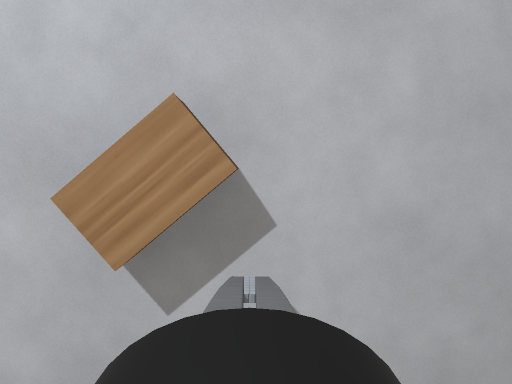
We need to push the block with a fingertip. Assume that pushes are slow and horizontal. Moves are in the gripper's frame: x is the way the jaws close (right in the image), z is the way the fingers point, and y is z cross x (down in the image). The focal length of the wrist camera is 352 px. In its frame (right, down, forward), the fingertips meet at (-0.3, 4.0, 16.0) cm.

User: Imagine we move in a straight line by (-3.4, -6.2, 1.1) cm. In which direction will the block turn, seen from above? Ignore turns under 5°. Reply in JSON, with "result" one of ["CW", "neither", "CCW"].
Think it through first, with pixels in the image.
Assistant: The push goes from (249, 280) to (174, 140).
In the image, it goes mostly up.
The center of mass is at (151, 182).
The push's line passes right of the center of mass.
Pushing up, right of the center of mass, turns it counterclockwise.
Answer: {"result": "CCW"}

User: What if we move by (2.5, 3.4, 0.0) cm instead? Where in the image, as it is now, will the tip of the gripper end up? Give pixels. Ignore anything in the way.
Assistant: (301, 343)

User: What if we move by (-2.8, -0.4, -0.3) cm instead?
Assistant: (187, 275)
